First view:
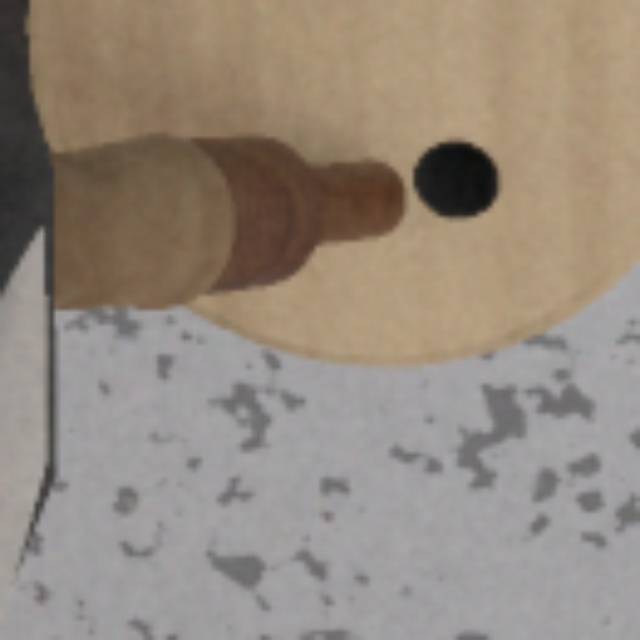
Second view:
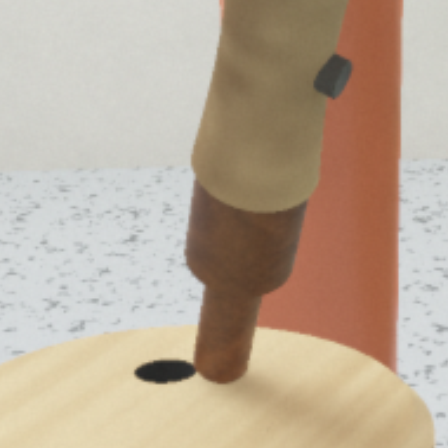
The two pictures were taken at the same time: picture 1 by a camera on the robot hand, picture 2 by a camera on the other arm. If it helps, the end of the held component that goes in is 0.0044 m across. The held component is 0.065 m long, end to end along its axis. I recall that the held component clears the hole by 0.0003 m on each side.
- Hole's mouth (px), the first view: (456, 180)
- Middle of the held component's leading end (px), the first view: (374, 199)
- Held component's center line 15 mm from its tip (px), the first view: (241, 212)
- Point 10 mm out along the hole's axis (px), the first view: (440, 261)
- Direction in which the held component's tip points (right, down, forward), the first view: [0.40, 0.01, 0.92]
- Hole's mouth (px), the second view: (165, 371)
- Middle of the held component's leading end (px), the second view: (220, 362)
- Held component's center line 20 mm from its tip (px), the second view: (250, 196)
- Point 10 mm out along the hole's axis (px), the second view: (159, 256)
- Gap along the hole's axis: 1.2 mm
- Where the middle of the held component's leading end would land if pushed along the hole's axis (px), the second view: (221, 376)
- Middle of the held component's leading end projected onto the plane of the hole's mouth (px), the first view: (377, 189)
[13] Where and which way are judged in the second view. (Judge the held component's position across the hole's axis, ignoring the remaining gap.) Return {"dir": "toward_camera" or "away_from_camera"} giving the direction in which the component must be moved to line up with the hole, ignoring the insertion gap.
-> {"dir": "away_from_camera"}
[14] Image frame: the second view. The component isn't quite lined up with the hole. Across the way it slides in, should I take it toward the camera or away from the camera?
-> away
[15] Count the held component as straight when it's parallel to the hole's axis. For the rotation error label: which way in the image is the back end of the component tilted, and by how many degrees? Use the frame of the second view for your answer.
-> Right, 7°
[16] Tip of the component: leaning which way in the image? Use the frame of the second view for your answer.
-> Left
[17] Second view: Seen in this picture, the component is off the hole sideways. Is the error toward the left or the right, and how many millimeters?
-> Toward the right, 4.3 mm
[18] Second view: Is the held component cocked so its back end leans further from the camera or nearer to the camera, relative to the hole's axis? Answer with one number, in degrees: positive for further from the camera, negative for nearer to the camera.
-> -30
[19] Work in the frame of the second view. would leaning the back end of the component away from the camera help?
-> yes
